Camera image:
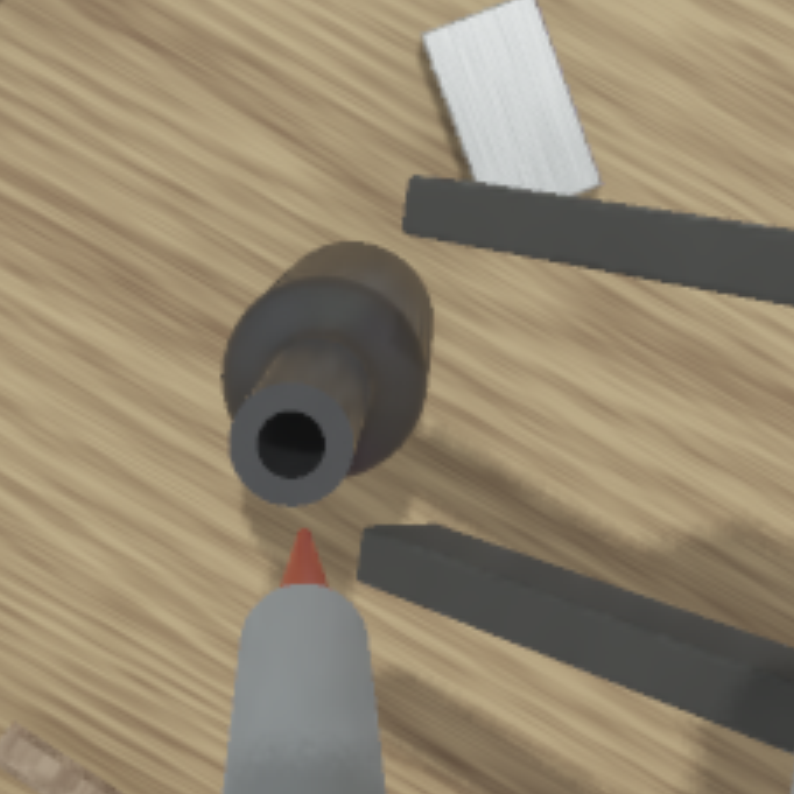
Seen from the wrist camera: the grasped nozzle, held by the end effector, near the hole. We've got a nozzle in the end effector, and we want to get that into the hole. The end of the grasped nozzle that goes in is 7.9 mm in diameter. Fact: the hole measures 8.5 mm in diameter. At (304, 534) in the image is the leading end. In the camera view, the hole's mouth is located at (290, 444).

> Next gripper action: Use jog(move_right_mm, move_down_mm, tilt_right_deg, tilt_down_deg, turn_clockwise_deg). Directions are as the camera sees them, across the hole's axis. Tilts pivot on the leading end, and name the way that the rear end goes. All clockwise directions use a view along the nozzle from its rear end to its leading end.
jog(-2.6, -8.7, -4, -1, 0)

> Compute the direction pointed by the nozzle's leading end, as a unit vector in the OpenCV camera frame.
[0.00, -0.15, 0.99]

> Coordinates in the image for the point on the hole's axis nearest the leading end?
(282, 461)

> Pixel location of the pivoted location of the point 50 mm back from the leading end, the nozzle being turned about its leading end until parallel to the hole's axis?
(265, 642)

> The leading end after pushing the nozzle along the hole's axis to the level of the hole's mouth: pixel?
(311, 514)
